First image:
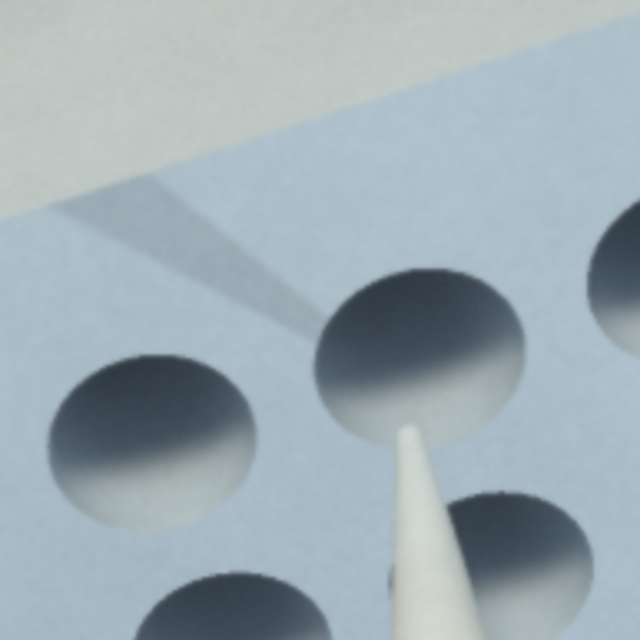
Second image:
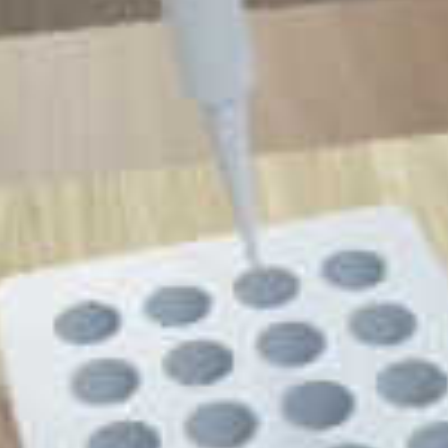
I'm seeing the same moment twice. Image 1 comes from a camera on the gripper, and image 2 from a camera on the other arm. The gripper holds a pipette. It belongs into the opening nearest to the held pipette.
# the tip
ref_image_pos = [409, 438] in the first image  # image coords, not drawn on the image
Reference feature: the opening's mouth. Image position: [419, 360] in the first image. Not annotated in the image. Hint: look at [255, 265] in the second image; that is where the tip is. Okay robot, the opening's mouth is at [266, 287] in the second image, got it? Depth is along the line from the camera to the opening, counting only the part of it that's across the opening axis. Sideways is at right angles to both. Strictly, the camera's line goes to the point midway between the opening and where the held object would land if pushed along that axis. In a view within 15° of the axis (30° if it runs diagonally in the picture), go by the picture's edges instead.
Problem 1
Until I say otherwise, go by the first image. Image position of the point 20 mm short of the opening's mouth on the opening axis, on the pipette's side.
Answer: [491, 555]
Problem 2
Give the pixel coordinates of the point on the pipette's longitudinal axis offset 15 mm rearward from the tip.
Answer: [431, 591]
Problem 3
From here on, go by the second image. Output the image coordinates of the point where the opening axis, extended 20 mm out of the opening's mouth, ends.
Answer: [260, 197]
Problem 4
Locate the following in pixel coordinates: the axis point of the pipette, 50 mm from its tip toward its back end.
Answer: [205, 23]
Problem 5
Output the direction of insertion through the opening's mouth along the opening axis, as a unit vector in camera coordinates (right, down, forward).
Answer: [0.00, 0.85, 0.53]
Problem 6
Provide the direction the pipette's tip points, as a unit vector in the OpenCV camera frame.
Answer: [0.10, 0.84, 0.53]
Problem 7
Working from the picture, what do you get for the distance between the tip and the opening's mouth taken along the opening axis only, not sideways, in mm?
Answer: 6.1 mm
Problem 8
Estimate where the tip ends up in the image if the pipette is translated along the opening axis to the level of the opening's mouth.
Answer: [257, 292]
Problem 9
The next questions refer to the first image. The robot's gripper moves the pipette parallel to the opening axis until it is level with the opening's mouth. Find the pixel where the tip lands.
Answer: [390, 382]
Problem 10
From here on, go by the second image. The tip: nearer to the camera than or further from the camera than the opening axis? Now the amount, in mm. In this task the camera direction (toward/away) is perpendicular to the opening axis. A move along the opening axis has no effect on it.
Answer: nearer, 1.3 mm
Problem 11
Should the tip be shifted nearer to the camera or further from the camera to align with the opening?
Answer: further
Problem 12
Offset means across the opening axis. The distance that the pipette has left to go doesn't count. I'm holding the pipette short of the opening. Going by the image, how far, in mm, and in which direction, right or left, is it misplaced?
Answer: 1.8 mm, left
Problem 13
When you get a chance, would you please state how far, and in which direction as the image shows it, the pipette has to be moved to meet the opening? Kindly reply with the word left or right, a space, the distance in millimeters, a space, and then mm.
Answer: right 1.8 mm
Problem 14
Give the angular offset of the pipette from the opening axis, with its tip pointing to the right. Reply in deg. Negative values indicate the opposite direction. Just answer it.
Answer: +6
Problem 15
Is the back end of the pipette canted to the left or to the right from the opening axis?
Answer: left
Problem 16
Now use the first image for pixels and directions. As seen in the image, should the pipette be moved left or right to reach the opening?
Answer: Right
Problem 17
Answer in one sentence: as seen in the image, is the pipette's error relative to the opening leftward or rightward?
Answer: Its error is leftward.
